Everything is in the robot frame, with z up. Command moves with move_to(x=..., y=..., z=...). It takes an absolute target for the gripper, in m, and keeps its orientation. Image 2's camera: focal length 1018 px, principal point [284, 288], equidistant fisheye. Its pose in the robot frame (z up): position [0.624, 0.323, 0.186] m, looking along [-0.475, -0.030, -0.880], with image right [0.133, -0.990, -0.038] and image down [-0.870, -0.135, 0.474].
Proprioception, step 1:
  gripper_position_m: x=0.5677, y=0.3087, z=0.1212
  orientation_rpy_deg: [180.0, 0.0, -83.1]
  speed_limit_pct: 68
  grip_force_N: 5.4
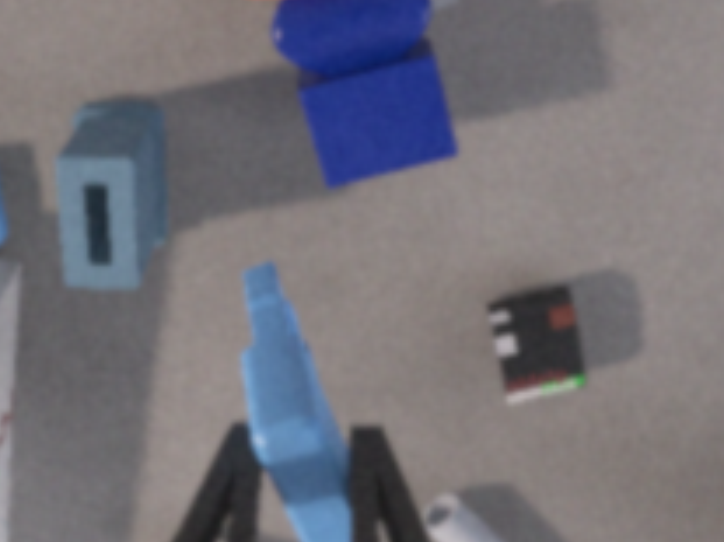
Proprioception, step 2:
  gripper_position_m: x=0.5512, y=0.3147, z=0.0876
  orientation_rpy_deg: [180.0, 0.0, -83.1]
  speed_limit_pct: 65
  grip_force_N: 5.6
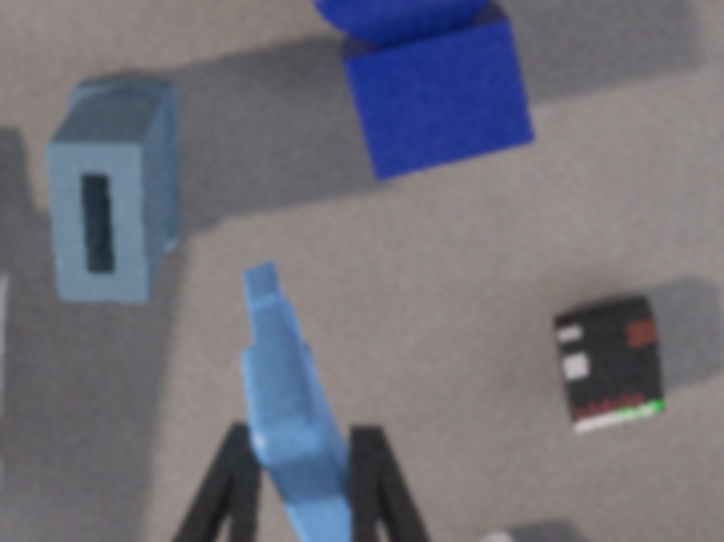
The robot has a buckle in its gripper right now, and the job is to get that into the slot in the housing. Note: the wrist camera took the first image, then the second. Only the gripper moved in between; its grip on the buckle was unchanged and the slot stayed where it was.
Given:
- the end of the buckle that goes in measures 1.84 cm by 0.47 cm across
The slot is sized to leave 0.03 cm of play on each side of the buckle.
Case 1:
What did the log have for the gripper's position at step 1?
x=0.5677, y=0.3087, z=0.1212
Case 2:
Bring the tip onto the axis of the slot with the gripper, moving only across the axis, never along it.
move_to(x=0.5487, y=0.3466, z=0.0876)
